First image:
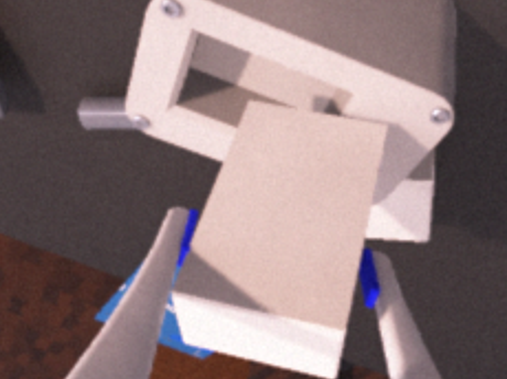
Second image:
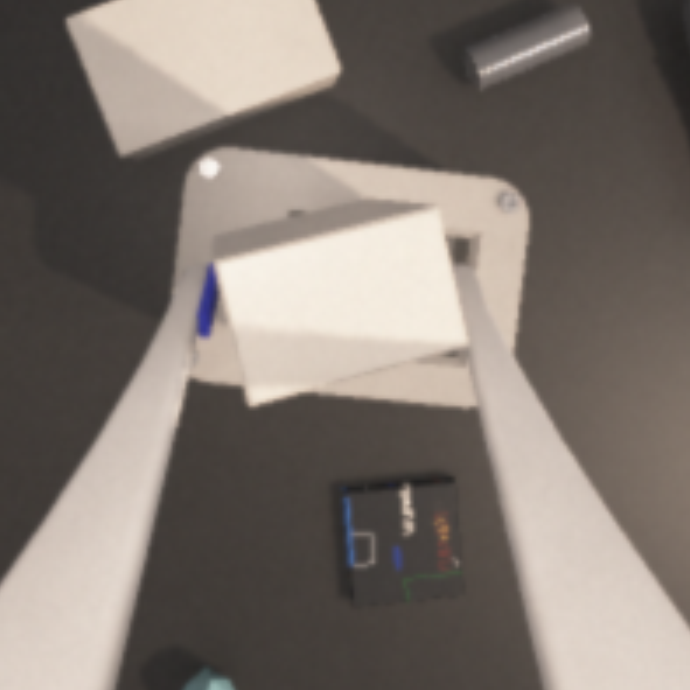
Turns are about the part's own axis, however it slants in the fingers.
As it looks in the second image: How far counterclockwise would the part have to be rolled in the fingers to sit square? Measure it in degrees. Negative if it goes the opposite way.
-13

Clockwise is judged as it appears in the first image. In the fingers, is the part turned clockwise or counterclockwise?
counterclockwise

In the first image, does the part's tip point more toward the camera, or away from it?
away

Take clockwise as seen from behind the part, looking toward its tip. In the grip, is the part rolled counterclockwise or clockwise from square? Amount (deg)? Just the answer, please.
13 degrees counterclockwise

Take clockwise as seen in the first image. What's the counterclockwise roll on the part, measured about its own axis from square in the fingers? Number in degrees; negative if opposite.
13
